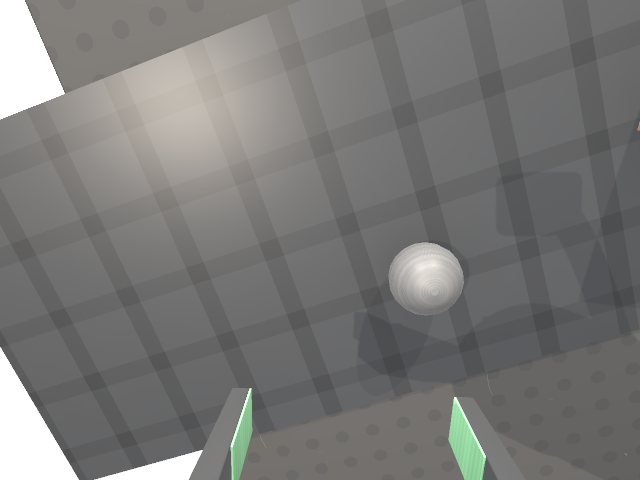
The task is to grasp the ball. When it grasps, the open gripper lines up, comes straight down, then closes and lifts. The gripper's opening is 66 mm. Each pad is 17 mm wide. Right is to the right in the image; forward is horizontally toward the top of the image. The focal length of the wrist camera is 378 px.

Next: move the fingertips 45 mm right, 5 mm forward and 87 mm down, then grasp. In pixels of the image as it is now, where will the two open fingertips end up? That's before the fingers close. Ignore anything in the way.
(365, 296) and (485, 300)

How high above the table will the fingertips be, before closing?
21 mm

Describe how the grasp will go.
It's held firmly, and lifts cleanly.
